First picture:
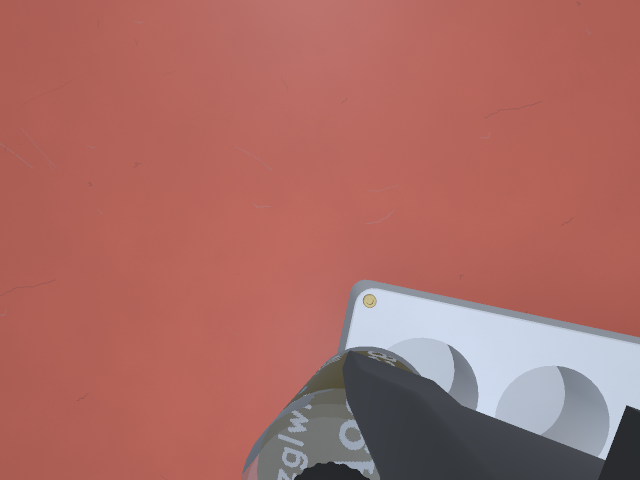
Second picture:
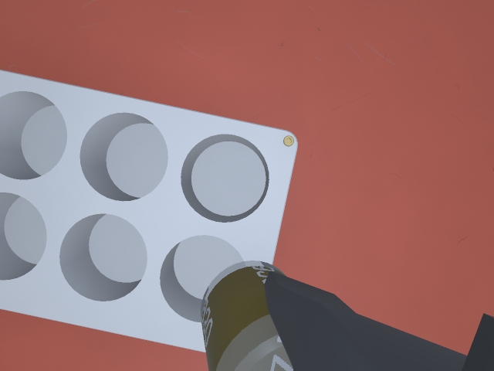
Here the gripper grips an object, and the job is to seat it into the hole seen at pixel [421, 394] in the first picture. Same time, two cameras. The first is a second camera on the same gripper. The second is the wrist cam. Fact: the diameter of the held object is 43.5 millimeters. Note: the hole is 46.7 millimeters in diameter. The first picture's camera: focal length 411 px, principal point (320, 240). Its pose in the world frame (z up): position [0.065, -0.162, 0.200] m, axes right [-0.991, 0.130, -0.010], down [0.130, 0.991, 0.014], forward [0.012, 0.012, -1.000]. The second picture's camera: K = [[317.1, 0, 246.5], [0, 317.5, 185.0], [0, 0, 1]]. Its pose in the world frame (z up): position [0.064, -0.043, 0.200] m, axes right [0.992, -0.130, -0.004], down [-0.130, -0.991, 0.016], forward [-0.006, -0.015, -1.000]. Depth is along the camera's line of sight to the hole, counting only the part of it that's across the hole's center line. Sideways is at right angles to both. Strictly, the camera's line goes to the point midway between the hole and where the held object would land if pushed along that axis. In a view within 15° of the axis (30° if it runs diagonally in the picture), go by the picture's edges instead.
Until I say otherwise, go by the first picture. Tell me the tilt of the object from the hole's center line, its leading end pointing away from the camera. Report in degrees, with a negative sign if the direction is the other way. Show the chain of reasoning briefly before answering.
Leading end at (369, 407)
30 mm back along its center line: (357, 445)
If it were straight, that would be at (381, 453)
The difference has a component of 15.3 px nearer to the camera
At about 3.59 px/mm, that's 15.3 / 3.59 = 4.3 mm
Its rear end leans asin(4.3 / 30) = 8° that way, so its leading end points further from the camera
Answer: 8
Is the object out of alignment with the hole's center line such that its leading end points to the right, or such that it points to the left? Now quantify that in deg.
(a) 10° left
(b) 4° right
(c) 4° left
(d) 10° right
d
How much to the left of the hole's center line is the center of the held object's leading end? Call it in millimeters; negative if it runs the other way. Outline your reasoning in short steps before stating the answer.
Leading end at (369, 407), hole at (421, 394)
Gap along the axis ≈ 24.5 mm
Pushed straight in, it lands at (363, 382)
Its miss has a component of 48.4 px to the left
Scale that way ≈ 2.45 px/mm
Offset = 48.4 / 2.45 = 19.8 mm
Answer: 19.8
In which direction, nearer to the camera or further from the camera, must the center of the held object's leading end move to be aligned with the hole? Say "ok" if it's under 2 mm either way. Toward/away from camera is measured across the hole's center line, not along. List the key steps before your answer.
The first picture: leading end at (369, 407), hole at (421, 394)
The second picture: leading end at (248, 306), hole at (203, 278)
Let g be the gap along the axis, d the offset away from the first picture's camera, and s the offset to the right in the first picture
s ≈ -19.8 mm
In the first picture it looks -4.7 mm out along the axis: 0.42 g + 0.9 d + 0.12 s = -4.7
In the second picture it looks 2.8 mm out along the axis: 0.32 g - 0.63 d + 0.7 s = 2.8
Solving: g = 24.5 mm, d = -14.0 mm
Answer: Further
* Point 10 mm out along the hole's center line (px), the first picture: (427, 404)
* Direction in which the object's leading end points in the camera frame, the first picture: [0.23, 0.05, 0.97]
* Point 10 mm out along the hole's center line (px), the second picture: (201, 285)
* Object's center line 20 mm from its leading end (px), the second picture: (259, 329)
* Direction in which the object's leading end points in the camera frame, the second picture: [-0.21, -0.07, 0.97]
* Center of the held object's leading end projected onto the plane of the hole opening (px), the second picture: (248, 288)
